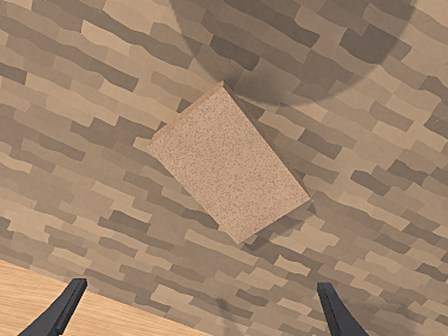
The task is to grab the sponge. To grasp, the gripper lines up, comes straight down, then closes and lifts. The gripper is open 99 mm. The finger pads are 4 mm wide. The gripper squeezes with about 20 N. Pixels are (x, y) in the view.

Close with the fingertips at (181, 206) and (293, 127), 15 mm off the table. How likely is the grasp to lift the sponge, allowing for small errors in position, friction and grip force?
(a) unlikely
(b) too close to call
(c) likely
c
